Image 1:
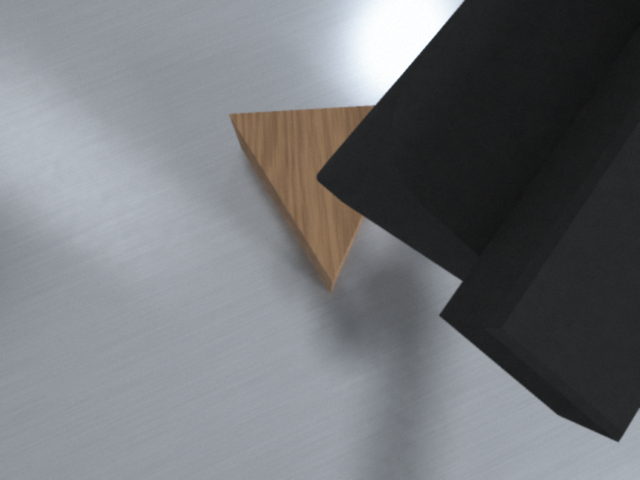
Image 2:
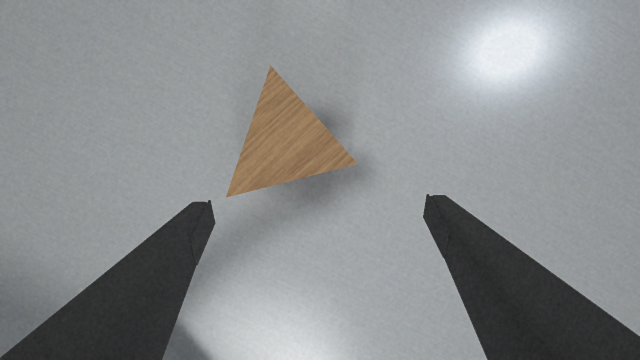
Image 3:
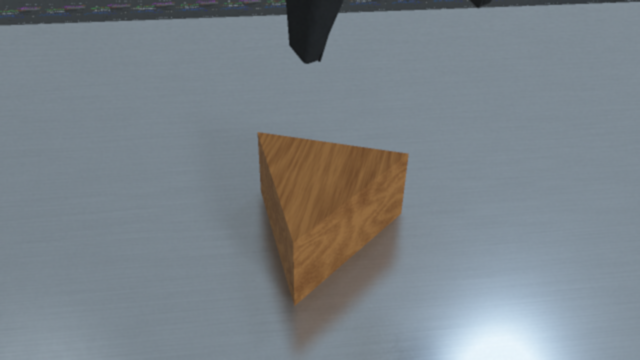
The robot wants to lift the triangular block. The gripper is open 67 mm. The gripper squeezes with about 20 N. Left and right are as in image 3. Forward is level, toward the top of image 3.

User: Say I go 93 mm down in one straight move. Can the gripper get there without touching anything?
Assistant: No.
